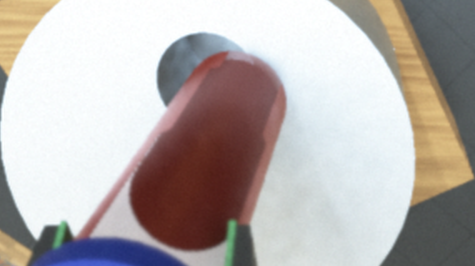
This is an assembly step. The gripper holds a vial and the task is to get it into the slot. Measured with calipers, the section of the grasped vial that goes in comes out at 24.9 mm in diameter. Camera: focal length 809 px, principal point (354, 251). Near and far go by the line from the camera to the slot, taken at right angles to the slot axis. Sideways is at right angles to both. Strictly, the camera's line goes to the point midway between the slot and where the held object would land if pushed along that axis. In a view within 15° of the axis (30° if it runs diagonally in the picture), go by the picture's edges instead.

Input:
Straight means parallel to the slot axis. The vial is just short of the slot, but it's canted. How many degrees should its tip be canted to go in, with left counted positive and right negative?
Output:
+2°
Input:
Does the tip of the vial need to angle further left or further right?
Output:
Further left
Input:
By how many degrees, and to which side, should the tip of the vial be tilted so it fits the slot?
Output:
2° to the left
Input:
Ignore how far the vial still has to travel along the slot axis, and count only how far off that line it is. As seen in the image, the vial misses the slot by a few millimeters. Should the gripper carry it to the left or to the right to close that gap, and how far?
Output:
To the left, 8 mm
